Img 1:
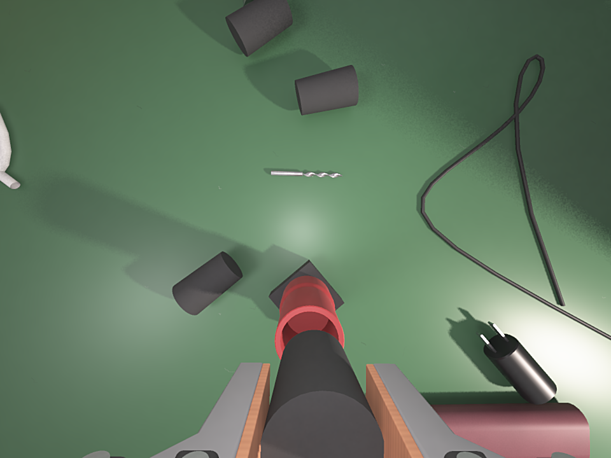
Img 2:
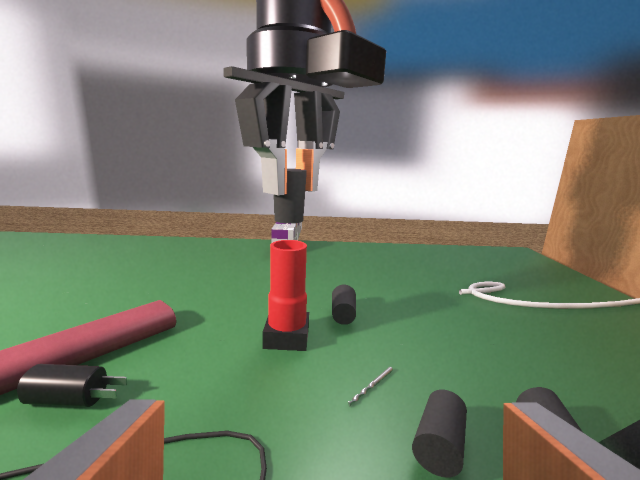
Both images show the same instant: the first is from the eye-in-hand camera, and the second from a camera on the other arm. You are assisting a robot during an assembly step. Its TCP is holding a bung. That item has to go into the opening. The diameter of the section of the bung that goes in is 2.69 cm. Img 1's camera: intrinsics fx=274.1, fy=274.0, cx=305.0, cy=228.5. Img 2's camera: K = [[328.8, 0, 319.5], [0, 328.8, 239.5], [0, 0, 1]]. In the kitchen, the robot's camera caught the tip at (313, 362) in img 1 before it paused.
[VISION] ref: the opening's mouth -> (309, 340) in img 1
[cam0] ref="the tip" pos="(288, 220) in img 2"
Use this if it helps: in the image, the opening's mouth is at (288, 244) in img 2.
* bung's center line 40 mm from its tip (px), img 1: (321, 442)
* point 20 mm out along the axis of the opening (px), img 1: (311, 360)
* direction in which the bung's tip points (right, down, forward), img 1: [-0.01, 0.01, 1.00]
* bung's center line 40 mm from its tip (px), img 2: (289, 174)
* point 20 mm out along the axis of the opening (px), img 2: (289, 223)
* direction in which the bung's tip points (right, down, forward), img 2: [-0.04, 0.96, 0.28]
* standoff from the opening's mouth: 2.3 cm
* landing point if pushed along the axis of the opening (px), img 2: (288, 245)
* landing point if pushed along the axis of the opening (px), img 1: (311, 339)
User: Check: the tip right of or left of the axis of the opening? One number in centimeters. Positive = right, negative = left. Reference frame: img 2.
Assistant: 0.0
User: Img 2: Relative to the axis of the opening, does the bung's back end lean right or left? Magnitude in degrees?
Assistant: 0°
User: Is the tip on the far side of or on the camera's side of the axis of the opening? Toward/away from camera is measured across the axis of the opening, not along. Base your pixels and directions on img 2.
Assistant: camera's side
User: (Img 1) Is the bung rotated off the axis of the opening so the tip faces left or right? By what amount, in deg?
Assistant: 0°
